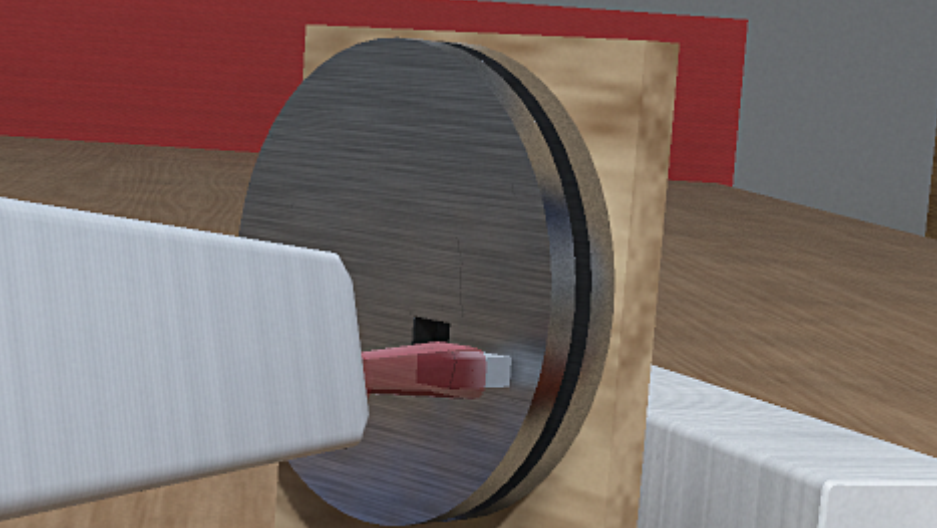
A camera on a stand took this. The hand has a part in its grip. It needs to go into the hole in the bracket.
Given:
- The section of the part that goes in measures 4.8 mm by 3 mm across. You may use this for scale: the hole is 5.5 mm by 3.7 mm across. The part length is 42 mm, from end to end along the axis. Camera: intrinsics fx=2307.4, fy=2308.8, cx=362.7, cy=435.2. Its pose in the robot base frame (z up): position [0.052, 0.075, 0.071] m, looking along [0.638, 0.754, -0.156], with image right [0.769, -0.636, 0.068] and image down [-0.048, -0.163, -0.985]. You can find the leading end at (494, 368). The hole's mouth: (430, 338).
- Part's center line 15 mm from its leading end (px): (387, 372)
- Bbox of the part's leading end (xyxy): [475, 351, 512, 386]
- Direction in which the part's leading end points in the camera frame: [0.73, -0.05, 0.68]
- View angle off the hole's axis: 48.6°

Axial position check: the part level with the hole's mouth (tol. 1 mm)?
Yes
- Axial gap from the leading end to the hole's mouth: 0.3 mm
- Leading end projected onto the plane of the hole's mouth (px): (496, 368)

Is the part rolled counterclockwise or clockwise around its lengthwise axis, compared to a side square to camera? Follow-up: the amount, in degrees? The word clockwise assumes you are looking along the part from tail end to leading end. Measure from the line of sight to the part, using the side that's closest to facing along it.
Clockwise, 8.7°

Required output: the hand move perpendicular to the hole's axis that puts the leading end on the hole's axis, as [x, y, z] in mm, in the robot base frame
[0.0, 10.4, 1.7]

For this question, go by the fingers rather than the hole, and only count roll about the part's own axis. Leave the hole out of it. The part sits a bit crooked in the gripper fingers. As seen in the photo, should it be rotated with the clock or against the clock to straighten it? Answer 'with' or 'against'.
against

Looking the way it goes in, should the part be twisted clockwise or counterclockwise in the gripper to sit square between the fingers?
It should be twisted counterclockwise in the gripper.

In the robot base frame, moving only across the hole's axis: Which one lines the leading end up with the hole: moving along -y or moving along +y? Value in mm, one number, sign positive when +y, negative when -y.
+10.4

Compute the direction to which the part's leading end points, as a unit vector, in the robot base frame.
[1.00, 0.06, -0.01]

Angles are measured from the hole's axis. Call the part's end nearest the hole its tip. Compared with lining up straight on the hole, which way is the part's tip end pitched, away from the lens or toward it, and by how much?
Away from the lens, 3.5°

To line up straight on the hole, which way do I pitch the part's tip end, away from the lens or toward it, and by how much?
Toward the lens, 3.5°

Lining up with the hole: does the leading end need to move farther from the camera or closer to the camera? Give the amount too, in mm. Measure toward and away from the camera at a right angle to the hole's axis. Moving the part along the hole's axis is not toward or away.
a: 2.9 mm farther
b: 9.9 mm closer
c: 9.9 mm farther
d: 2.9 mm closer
c
